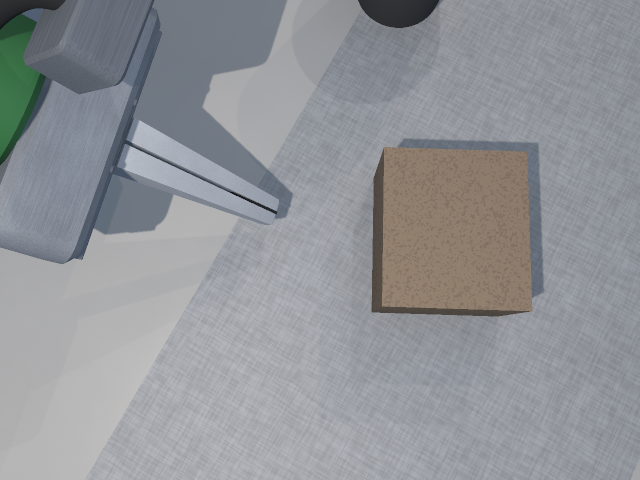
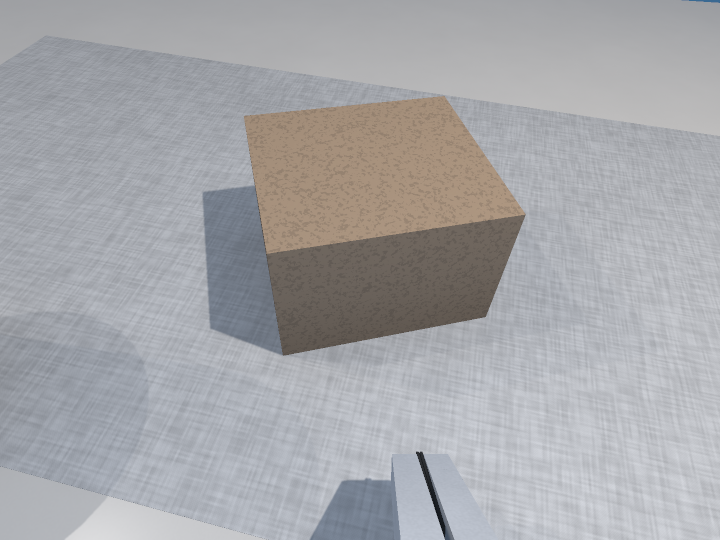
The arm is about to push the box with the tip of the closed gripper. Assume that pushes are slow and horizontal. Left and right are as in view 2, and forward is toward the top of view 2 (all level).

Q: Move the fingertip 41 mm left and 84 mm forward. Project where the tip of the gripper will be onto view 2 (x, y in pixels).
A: (301, 253)

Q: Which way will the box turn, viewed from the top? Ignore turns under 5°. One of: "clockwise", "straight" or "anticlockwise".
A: clockwise
